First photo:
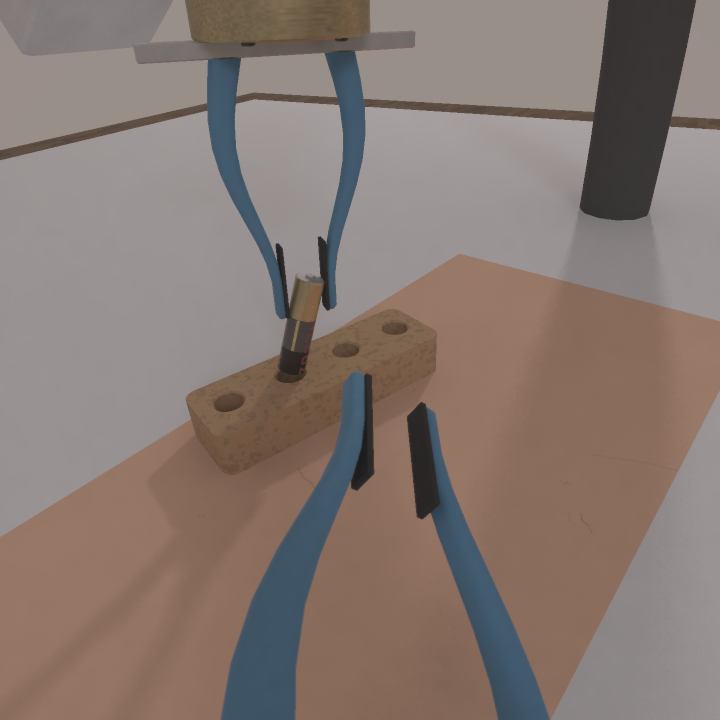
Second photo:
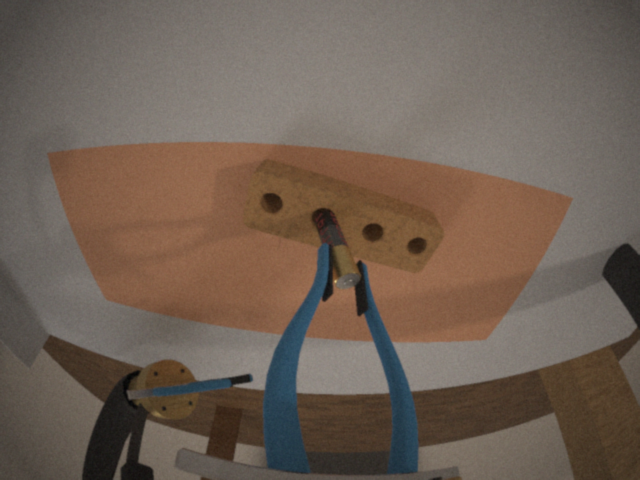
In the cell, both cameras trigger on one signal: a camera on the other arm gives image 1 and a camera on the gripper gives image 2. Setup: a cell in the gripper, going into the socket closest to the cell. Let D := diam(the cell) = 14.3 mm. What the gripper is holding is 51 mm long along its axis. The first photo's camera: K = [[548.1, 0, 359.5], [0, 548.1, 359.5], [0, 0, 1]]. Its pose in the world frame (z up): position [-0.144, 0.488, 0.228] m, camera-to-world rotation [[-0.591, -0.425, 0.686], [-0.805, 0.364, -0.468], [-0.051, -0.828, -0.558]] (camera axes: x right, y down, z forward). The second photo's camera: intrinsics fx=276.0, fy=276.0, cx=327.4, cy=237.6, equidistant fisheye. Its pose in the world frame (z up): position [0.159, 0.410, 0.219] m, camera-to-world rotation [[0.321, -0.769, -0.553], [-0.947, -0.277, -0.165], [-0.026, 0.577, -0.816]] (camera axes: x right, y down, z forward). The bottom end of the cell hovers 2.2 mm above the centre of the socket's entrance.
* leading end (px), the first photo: (291, 368)
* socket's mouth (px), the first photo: (290, 373)
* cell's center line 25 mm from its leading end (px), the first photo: (300, 324)
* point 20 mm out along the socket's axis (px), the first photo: (285, 340)
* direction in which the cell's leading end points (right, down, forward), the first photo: [-0.23, 0.87, 0.43]
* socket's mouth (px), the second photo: (323, 218)
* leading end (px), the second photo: (325, 220)
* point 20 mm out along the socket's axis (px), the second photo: (321, 236)
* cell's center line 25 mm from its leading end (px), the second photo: (335, 247)
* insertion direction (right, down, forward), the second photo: [0.03, -0.58, 0.82]
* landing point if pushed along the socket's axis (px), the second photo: (325, 218)
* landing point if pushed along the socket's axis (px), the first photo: (291, 371)
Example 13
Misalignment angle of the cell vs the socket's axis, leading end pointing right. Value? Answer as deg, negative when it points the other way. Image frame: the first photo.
-18
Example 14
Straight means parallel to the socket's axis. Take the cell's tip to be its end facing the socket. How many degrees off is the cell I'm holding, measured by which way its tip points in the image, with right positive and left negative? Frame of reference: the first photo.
-18°
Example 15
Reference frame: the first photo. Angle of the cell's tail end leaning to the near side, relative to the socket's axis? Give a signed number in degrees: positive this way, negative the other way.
-4
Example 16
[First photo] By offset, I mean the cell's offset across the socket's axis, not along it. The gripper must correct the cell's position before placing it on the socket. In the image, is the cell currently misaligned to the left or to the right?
To the right
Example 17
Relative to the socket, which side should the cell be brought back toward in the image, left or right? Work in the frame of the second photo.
Left
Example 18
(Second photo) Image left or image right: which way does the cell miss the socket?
Image right
